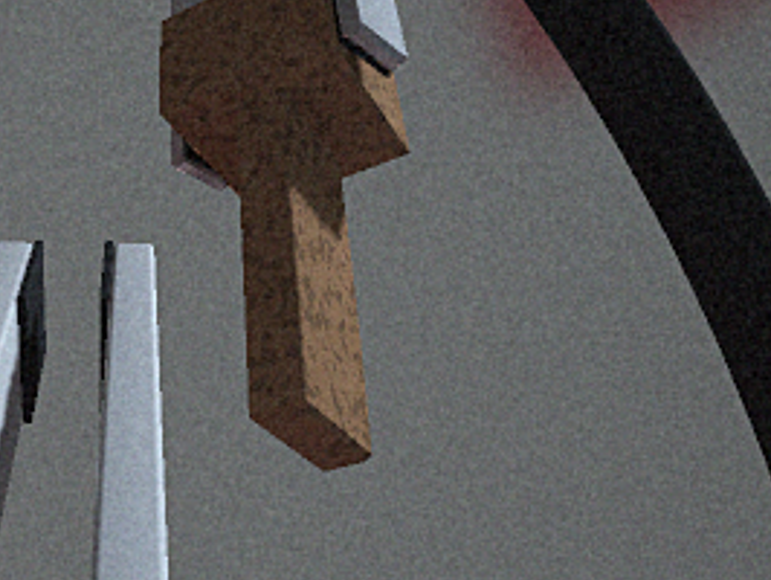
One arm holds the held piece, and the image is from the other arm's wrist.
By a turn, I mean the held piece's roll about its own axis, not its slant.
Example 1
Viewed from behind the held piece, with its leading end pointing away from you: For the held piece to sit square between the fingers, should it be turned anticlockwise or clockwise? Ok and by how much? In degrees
Clockwise, 16 degrees
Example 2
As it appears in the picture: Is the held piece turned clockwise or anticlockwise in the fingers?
Clockwise
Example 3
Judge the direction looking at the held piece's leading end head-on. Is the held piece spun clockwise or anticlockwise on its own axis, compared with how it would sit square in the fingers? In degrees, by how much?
Clockwise, 16 degrees
